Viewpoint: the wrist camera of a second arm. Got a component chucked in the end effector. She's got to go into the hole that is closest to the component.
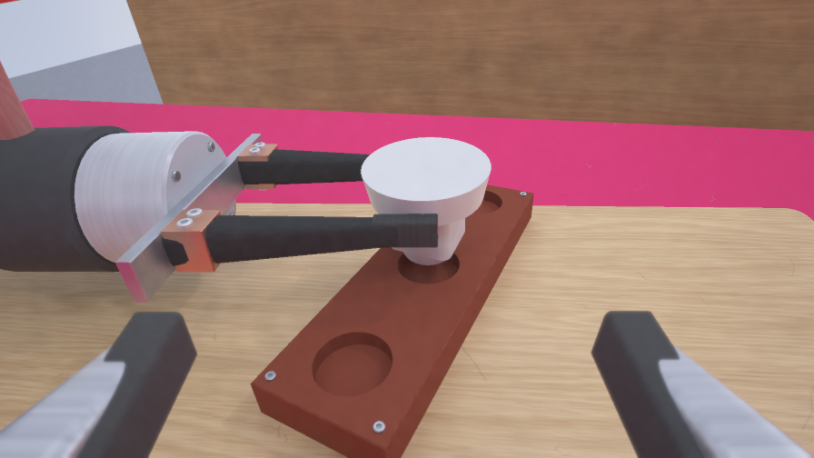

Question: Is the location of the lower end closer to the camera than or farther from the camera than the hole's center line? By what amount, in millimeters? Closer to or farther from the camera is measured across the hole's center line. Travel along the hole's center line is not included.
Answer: farther, 7 mm
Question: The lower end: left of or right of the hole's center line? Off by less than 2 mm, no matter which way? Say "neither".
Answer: neither
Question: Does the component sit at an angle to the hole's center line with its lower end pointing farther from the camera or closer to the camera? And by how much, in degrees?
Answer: farther, 3.8 degrees
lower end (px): (428, 249)
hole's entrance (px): (428, 263)
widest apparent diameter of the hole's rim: 62 px
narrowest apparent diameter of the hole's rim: 38 px
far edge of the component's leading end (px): (428, 234)
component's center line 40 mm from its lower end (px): (426, 181)
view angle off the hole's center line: 52.5 degrees
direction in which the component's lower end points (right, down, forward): [0.06, 0.80, 0.60]
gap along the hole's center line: 4 mm
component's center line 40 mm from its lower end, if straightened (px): (426, 179)
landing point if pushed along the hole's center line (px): (428, 255)
